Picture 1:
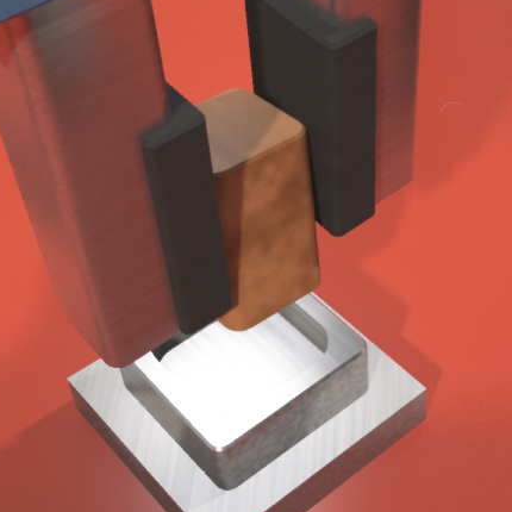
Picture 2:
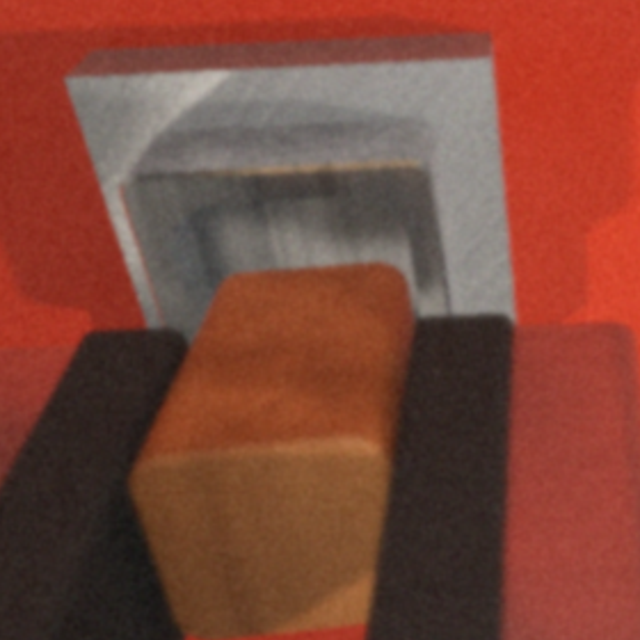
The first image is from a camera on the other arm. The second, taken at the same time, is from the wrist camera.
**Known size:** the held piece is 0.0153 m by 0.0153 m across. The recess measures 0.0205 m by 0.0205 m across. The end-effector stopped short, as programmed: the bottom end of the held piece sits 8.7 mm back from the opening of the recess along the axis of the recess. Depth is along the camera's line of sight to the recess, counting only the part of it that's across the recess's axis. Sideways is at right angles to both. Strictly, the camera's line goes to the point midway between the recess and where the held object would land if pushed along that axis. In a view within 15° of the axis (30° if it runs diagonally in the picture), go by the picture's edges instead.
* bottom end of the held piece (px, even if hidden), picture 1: x=249, y=283
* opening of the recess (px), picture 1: x=239, y=341
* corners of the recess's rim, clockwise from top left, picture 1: x=136, y=338, x=254, y=266, x=343, y=344, x=222, y=427
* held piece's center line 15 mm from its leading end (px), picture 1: x=236, y=195
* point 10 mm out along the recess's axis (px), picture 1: x=231, y=292
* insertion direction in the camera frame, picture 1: [-0.01, 0.74, 0.67]
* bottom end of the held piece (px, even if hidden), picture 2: x=325, y=346
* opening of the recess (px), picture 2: x=303, y=300
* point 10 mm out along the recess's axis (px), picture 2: x=283, y=364
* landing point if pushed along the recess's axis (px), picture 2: x=339, y=290
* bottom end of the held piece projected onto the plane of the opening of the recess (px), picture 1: x=255, y=325

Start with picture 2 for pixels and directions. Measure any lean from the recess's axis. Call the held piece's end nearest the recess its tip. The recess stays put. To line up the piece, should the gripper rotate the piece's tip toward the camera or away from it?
Rotate the tip 5° toward the camera.

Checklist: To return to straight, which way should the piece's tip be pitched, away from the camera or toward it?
The tip should be pitched 5° toward the camera.

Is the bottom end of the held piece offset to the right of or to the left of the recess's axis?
right

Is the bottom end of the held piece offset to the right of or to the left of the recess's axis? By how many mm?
2.8 mm right
